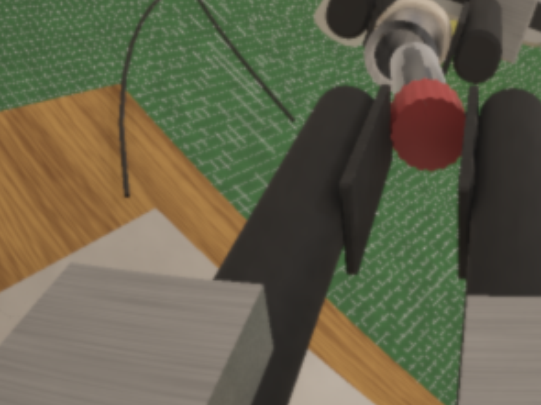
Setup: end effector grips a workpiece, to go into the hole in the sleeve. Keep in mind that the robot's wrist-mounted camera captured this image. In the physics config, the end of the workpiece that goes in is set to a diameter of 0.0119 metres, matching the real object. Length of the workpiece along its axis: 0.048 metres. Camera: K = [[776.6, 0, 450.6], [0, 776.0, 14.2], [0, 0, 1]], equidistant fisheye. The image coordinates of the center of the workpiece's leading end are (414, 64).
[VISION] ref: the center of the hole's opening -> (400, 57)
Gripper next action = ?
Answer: Tilt the workpiece's tail end 10° left and 3° toward the top of the picture, pivoting on its tip. Shift the workpiece 4 mm left. Then guide it straight in.
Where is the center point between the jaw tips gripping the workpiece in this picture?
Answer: (430, 122)
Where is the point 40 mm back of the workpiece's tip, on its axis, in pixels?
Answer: (427, 120)
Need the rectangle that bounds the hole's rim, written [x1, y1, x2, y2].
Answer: [373, 30, 427, 83]
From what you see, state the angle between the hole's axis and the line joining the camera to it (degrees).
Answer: 14°
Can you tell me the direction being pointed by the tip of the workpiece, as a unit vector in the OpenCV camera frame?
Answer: [-0.11, -0.21, 0.97]
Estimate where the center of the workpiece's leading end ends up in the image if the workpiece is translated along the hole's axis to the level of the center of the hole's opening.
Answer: (417, 58)
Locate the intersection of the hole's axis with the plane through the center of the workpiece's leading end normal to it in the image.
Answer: (397, 63)
